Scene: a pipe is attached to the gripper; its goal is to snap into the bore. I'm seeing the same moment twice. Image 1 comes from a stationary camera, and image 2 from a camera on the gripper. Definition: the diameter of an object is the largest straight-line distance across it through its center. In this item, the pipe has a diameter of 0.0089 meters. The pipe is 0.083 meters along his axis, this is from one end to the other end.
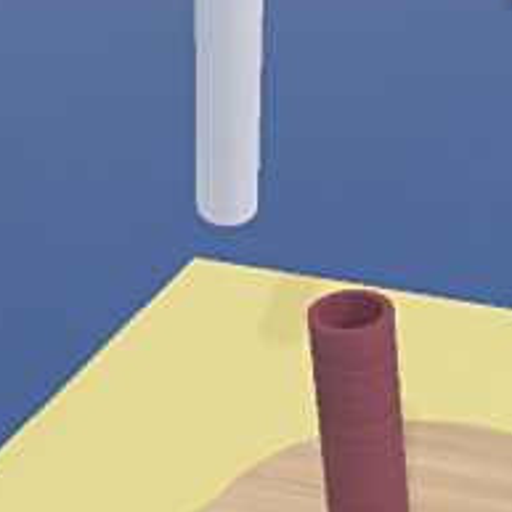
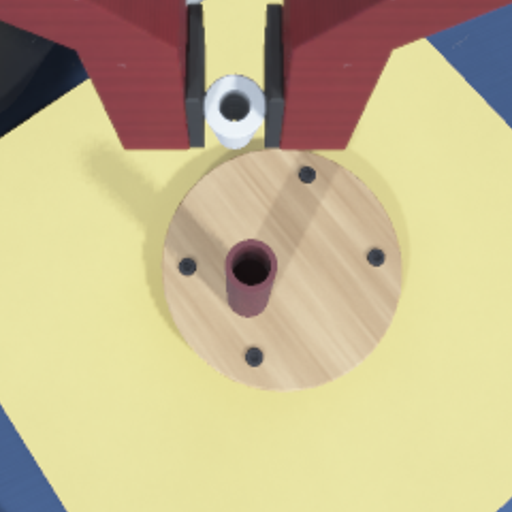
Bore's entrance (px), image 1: [350, 311]
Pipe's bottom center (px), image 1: [227, 205]
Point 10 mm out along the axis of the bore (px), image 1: [344, 247]
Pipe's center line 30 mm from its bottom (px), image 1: [228, 40]
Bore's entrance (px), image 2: [251, 265]
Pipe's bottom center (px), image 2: [234, 130]
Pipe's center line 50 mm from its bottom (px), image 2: [234, 118]
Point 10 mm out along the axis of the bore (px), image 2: [252, 257]
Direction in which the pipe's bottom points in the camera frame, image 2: [0.00, 0.10, 1.00]
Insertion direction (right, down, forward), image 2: [0.00, 0.37, 0.93]
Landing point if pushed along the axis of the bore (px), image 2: [234, 135]
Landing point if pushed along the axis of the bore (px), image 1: [230, 230]

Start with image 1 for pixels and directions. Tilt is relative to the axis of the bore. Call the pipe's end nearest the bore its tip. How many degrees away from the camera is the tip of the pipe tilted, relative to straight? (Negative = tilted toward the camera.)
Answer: 15.2°

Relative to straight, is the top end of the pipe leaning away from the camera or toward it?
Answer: It leans 15.2 degrees toward the camera.

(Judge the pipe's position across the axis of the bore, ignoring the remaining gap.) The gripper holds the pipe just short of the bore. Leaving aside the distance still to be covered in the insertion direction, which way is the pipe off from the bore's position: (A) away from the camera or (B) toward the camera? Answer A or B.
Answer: A

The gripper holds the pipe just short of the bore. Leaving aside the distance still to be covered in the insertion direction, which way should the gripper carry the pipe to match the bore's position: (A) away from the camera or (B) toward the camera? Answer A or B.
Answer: B

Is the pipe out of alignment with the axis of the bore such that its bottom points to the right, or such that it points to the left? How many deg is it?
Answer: Left, 6.4°

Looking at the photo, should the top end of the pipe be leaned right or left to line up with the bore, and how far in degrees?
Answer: Left, 6.4°

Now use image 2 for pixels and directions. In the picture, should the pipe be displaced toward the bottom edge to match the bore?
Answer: Yes
